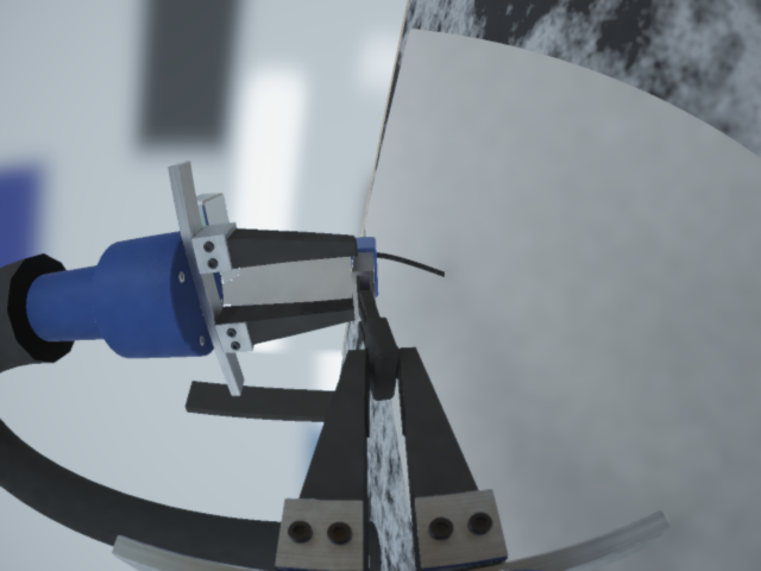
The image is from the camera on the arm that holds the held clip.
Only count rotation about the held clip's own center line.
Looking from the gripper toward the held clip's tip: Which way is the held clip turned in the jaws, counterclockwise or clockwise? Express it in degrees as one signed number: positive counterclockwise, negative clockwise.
-6

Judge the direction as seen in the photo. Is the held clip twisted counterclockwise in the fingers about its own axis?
No

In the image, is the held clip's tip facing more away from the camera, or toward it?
Away

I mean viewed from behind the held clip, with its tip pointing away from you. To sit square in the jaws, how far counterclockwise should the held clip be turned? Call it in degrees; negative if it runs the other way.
6

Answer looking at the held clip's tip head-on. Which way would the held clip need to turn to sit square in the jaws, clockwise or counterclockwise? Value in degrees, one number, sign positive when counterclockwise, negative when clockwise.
-6
